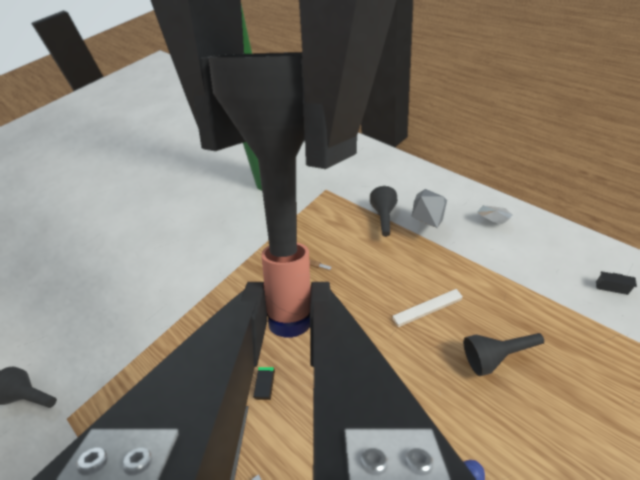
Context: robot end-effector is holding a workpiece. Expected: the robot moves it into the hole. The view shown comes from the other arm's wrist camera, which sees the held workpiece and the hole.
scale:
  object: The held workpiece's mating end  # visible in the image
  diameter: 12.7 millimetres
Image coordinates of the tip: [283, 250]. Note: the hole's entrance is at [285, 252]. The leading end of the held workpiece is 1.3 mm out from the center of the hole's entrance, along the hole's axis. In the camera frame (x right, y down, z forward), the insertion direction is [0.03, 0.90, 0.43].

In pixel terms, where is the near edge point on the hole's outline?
[285, 262]
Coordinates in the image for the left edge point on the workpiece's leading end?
[269, 251]
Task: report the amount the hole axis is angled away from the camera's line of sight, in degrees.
61.3°
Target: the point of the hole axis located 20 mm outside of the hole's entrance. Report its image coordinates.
[281, 202]
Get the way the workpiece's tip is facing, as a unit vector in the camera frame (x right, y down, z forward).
[0.03, 0.90, 0.43]
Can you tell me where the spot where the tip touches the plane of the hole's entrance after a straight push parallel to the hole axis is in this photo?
[283, 253]
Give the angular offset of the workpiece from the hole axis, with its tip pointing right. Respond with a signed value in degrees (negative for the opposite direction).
0.0
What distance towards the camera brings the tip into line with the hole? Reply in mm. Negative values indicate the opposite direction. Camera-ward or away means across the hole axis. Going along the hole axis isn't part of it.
-0.7
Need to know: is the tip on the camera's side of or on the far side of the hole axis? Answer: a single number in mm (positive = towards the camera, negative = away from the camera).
0.7
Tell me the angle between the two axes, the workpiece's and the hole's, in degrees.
0.0°
